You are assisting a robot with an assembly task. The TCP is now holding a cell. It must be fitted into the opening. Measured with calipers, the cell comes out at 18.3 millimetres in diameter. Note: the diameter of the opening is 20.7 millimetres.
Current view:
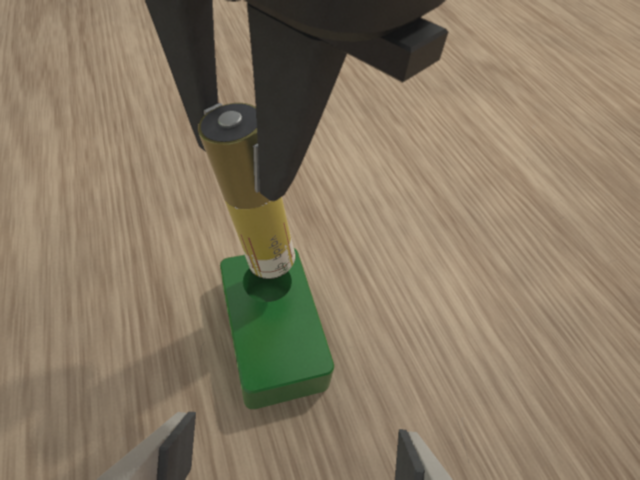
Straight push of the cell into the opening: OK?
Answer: Not yet. Swing the cell's rear end 10.2° to the right, pivoting on its tip. Shift the cell 1.8 mm to the left and 1.3 mm further from the camera. Then guide it straight in.
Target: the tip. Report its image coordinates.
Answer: (271, 258)
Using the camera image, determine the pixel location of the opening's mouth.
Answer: (267, 280)
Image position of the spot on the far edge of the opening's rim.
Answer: (267, 261)
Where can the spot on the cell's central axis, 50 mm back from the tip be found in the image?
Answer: (242, 162)
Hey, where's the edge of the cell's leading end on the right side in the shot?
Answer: (295, 256)
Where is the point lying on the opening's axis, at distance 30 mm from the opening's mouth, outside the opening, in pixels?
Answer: (267, 235)
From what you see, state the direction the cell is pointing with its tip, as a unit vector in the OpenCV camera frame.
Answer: [0.09, 0.61, 0.79]
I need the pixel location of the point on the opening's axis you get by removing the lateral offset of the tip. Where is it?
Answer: (267, 255)
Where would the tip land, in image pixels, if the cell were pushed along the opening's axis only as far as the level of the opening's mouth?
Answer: (271, 283)
